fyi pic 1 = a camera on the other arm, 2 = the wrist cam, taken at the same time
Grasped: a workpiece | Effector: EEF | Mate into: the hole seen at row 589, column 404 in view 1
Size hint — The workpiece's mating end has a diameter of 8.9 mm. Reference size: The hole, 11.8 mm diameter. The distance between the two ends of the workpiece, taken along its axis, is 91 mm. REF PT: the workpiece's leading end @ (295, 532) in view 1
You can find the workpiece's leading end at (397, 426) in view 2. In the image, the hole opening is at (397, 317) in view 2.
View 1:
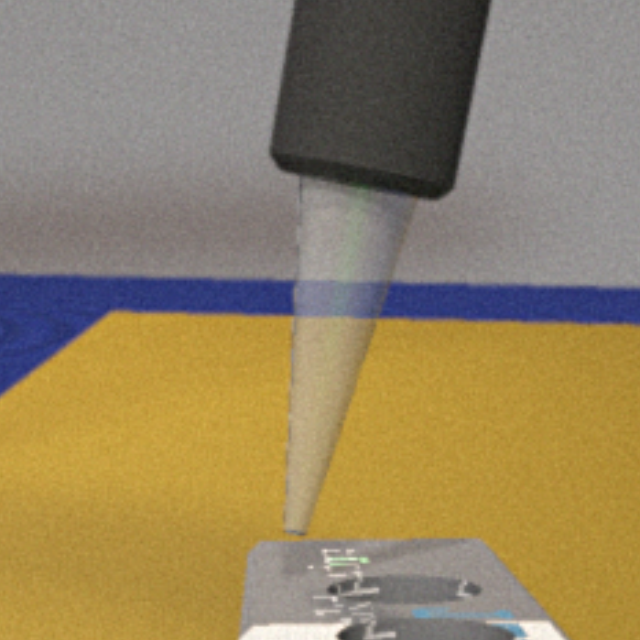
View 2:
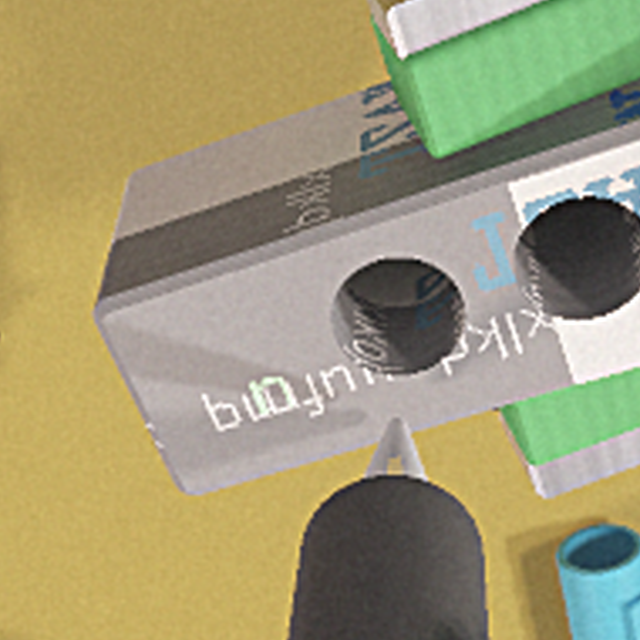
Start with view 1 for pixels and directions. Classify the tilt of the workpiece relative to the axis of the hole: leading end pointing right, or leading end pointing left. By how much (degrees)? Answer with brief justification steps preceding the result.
Leading end at (295, 532)
30 mm back along its center line: (368, 135)
If it were straight, that would be at (290, 129)
The difference has a component of 77.8 px right
At about 13.66 px/mm, that's 77.8 / 13.66 = 5.7 mm
Its back end leans asin(5.7 / 30) = 11° that way, so its leading end points left
So: 11° left

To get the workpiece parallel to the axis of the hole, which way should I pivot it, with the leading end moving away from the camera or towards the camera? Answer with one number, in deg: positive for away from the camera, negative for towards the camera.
-2

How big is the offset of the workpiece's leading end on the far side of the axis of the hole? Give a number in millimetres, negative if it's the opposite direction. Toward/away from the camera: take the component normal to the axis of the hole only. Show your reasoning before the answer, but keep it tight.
View 1: leading end at (295, 532), hole at (404, 589)
View 2: leading end at (397, 426), hole at (397, 317)
Let g be the gap along the axis, d the offset away from view 1's camera, and s the offset to the right in view 1
s ≈ -8.3 mm
In view 1 it looks 4.3 mm out along the axis: 0.98 g + 0.19 d + 0.01 s = 4.3
In view 2 it looks -0.1 mm across the axis (right is positive): -0.96 d - 0.27 s = -0.1
Solving: g = 4.0 mm, d = 2.4 mm
So: 2.4

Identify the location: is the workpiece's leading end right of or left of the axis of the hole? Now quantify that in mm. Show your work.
Leading end at (295, 532), hole at (404, 589)
Gap along the axis ≈ 4.0 mm
Pushed straight in, it lands at (295, 583)
Its miss has a component of 108.5 px left
Scale that way ≈ 13.02 px/mm
Offset = 108.5 / 13.02 = 8.3 mm
So: 8.3 mm left
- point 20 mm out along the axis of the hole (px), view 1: (404, 321)
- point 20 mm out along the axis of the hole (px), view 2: (398, 442)
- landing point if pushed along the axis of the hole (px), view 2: (397, 402)

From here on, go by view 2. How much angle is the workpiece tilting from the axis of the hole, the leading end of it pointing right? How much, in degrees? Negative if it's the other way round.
1

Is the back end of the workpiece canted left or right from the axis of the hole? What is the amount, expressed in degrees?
1° left
